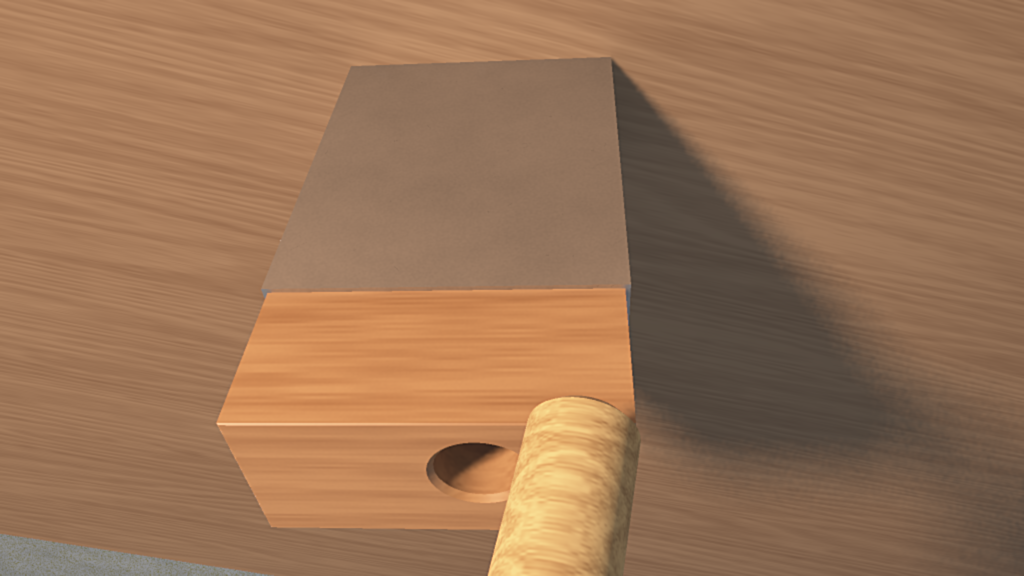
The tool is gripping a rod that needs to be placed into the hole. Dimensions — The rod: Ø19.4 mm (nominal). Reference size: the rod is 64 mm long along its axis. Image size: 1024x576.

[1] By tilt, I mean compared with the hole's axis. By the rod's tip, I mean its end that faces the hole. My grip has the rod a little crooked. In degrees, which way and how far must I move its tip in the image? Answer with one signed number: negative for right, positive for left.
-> 10.0°
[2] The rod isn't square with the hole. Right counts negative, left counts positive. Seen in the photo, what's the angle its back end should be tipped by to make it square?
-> -10.0°
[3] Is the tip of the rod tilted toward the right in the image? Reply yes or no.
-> yes
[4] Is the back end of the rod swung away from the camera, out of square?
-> Yes
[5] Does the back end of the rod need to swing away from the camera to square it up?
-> No
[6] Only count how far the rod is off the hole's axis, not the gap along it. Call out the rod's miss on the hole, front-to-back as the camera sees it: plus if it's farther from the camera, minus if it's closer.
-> -36.7 mm
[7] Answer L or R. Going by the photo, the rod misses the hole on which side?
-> R
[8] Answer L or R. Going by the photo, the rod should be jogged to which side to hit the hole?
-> L
